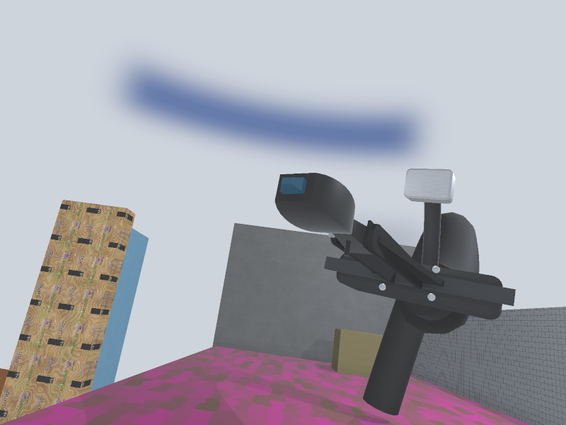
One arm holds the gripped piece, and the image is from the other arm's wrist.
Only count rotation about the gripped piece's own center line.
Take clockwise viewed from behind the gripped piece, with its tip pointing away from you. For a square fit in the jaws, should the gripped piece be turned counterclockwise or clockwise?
counterclockwise
